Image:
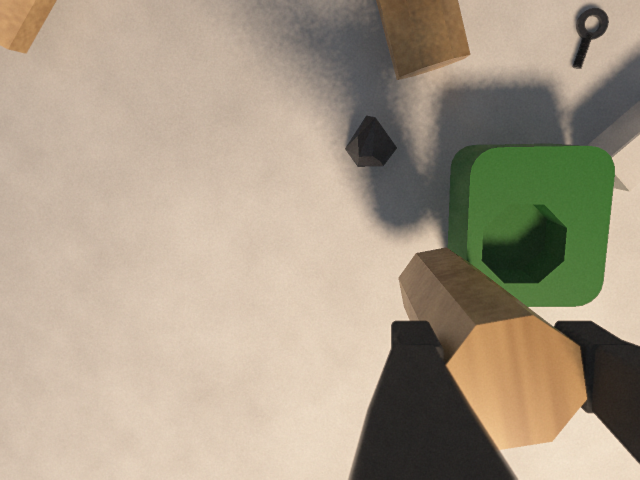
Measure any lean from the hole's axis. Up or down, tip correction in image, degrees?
Up 4°
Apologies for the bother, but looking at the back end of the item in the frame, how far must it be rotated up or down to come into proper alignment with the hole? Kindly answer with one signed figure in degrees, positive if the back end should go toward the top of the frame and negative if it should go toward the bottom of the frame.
-4°
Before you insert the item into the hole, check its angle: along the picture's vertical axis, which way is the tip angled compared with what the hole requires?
Down
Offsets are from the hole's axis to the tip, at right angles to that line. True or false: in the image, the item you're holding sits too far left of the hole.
True
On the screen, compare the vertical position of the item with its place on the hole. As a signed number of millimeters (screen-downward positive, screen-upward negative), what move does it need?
-16.7 mm
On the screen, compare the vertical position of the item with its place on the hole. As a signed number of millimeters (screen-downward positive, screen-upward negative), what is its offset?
+16.7 mm
